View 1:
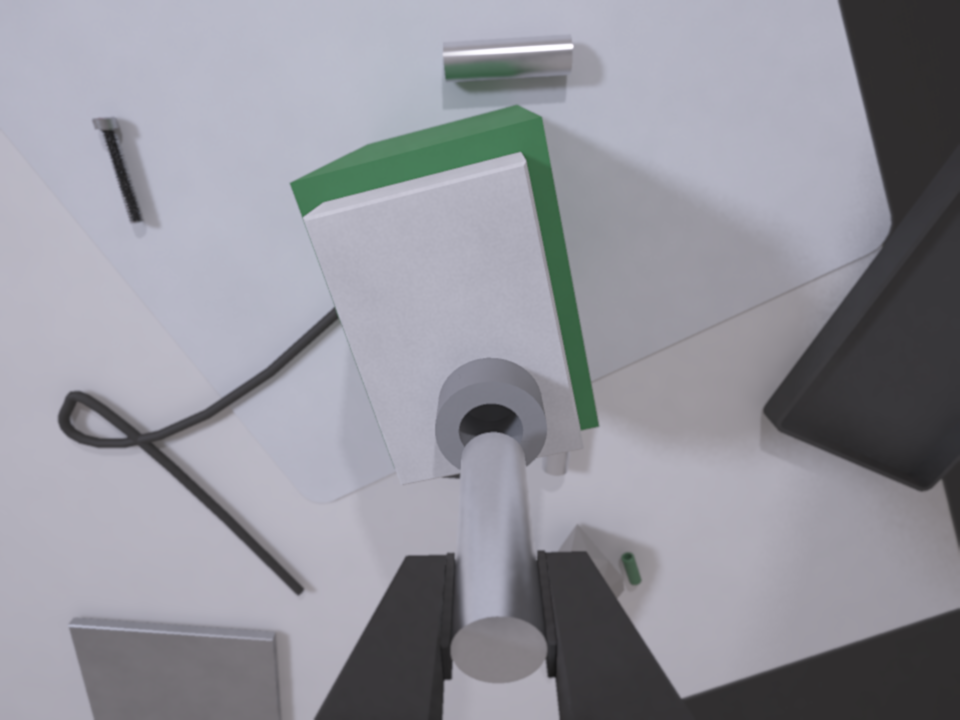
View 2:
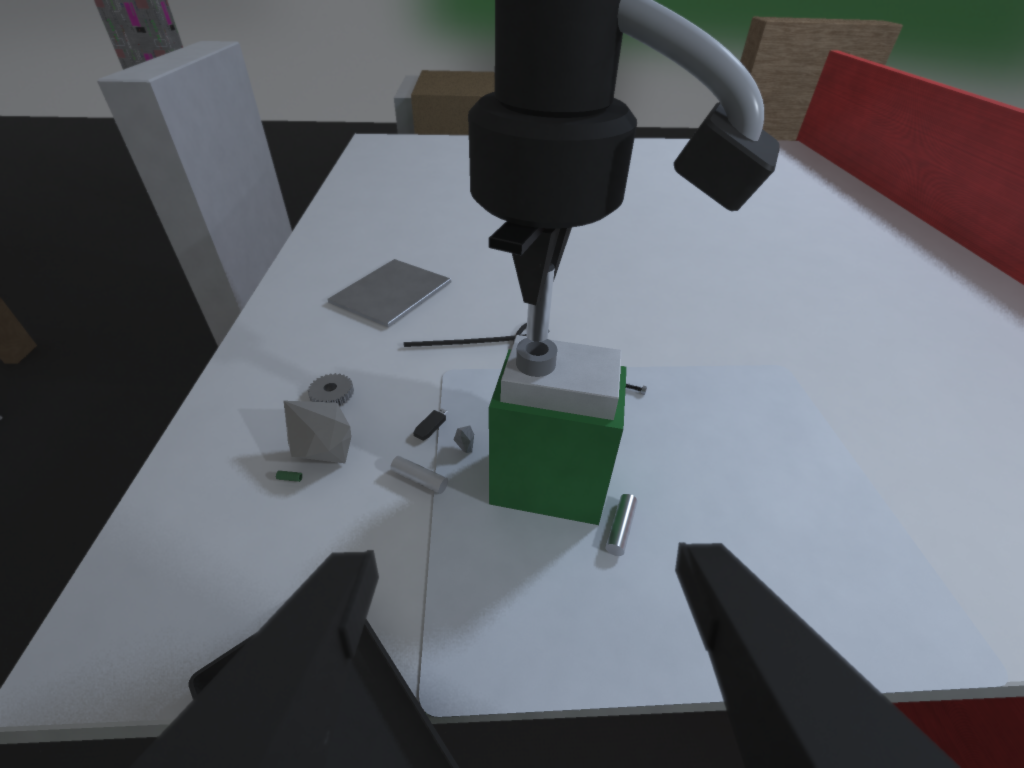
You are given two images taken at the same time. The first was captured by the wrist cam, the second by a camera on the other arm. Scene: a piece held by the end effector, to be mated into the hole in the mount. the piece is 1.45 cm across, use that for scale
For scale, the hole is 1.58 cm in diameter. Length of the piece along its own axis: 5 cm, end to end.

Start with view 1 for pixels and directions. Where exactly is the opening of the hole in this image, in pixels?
(490, 431)
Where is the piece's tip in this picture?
(493, 459)
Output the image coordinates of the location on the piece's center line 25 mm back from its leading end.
(495, 535)
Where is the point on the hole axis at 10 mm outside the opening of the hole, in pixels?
(491, 454)
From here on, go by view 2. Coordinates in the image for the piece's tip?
(537, 335)
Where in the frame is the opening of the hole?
(537, 348)
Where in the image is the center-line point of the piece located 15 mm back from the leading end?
(538, 316)
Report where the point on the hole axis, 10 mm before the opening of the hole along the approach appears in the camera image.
(538, 336)
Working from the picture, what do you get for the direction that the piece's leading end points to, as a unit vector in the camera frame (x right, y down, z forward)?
[-0.03, 0.75, 0.67]
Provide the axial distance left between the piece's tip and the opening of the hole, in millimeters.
11.3
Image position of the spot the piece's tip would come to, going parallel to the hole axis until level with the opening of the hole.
(536, 348)
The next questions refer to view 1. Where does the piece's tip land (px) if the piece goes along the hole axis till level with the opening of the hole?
(492, 433)
